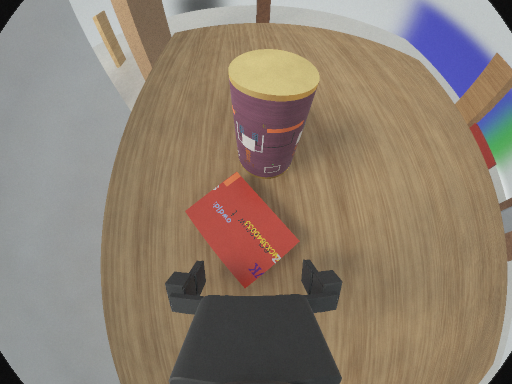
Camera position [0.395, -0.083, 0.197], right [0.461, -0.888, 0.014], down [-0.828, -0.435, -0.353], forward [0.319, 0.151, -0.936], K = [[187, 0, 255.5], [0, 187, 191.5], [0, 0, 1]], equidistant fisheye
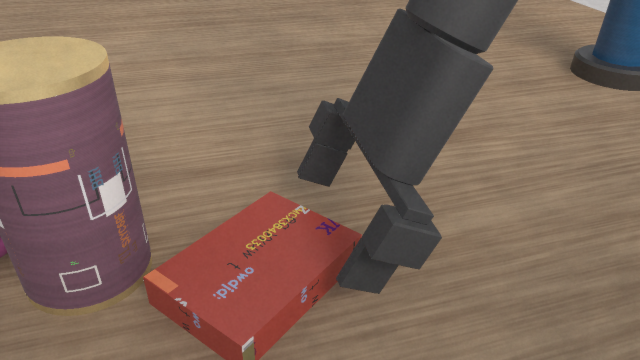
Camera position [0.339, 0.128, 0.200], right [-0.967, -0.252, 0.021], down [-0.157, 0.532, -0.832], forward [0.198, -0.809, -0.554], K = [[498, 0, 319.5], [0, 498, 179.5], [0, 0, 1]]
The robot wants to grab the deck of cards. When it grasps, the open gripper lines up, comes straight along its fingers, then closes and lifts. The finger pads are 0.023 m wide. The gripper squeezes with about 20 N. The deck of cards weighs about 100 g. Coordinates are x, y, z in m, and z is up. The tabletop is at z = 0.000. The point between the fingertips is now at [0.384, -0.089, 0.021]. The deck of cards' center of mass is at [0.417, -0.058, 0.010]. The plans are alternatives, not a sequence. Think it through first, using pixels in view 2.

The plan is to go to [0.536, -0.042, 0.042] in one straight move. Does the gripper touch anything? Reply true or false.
Path of the gripper's tip: [331, 226] to [34, 199]
Height above the table: 0.021 m to 0.042 m
After 0.117 m, the body of the gripper hits the can at [119, 117].
Answer: true

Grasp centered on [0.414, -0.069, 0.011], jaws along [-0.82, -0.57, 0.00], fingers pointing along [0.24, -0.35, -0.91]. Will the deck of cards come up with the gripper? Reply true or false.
Open fingertips: [188, 272] and [344, 237]
Their height above the table: 0.011 m
Way in: a finger hits the deck of cards at [189, 282].
Answer: false

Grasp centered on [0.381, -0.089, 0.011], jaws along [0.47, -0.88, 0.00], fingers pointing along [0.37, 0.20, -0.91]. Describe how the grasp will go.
Open fingertips: [318, 197] and [360, 299]
Their height above the table: 0.011 m
Way in: clear.
The fingers overlap it by 0.013 m from their tips.
They meet a corner or a slope.
That's too steep for friction to hold.
Answer: It slips out as the fingers close.

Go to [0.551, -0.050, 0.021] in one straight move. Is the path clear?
Path of the gripper's tip: [331, 226] to [32, 216]
Height above the table: 0.021 m to 0.021 m
After 0.027 m, a finger hits the deck of cards at [310, 282].
Answer: No.
